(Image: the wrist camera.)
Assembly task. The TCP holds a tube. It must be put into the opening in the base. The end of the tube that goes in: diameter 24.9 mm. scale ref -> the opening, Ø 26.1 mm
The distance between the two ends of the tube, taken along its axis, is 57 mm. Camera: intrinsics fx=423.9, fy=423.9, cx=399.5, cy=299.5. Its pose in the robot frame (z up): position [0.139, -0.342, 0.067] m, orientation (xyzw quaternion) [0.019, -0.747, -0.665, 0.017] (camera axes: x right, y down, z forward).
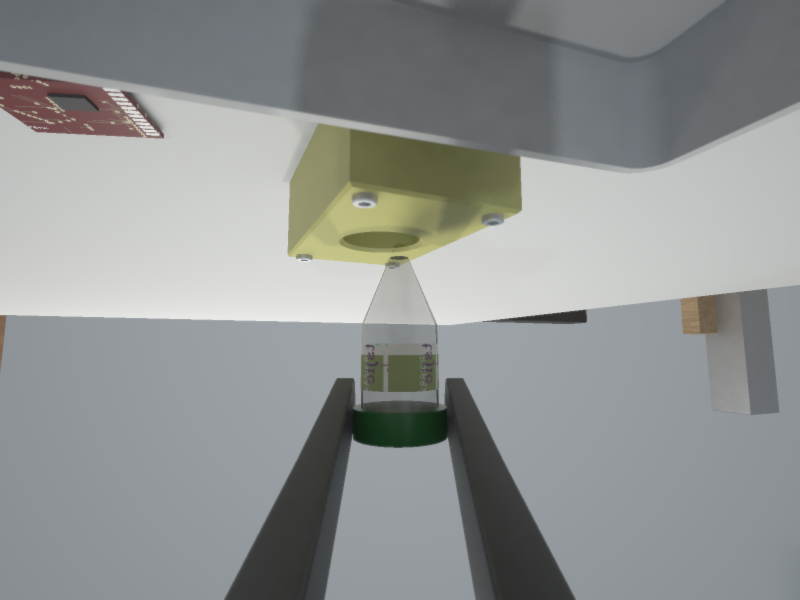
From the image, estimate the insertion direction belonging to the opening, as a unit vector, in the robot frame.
[0.00, 0.00, -1.00]
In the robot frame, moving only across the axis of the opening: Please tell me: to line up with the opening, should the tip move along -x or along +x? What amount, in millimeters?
+x, 5.7 mm
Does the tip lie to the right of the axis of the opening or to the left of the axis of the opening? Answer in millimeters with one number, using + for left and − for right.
-5.8
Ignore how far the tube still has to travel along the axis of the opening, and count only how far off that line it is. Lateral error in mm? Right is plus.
5.8 mm
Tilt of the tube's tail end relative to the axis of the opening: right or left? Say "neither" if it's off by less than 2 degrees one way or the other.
neither
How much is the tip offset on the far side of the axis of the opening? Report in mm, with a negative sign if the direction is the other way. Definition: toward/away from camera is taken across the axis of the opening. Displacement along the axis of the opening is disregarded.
-3.2
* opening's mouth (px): (381, 243)
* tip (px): (398, 257)
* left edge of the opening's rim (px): (343, 242)
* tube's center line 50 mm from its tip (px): (399, 412)
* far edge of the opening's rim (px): (382, 251)
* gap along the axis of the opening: 5.8 mm
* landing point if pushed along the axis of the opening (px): (398, 240)
